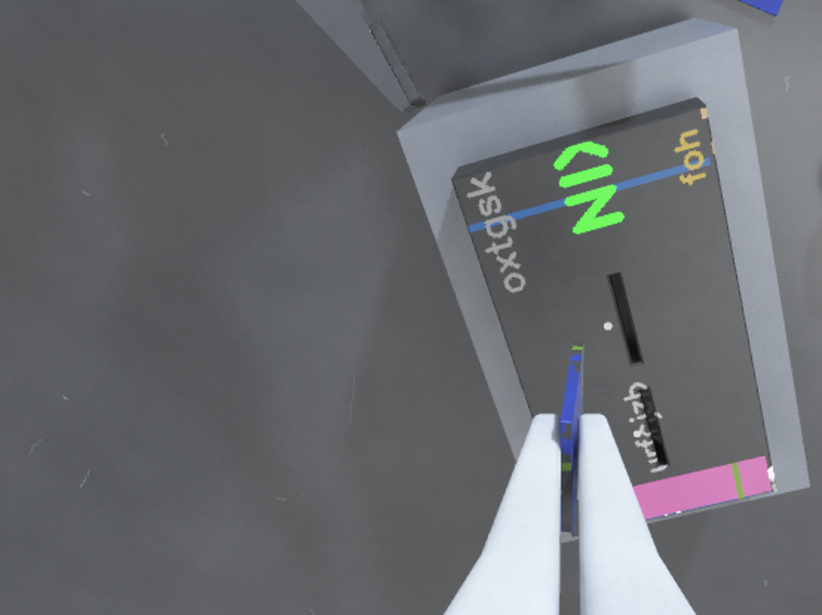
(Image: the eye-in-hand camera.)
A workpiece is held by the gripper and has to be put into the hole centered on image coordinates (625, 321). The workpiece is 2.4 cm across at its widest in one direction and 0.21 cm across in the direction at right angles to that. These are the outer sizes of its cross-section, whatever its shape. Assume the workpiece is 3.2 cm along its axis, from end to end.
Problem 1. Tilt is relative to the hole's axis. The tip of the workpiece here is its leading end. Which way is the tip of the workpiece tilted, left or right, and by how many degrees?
Right, 5 degrees

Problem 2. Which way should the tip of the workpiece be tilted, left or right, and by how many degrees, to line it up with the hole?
Left, 5 degrees

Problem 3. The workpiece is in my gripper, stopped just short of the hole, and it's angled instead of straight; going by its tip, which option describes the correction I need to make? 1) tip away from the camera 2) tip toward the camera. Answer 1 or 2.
1

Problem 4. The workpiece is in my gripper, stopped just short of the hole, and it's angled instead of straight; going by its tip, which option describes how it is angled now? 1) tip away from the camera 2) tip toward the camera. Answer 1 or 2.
2

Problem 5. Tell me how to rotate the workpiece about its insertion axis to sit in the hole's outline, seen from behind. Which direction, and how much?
Counterclockwise, 16 degrees

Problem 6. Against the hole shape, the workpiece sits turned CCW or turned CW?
CW

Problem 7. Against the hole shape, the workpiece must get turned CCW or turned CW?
CCW

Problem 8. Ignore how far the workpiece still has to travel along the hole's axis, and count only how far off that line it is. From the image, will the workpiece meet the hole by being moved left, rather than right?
No

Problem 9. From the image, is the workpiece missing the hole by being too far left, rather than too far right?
Yes

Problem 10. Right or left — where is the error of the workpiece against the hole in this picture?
Left
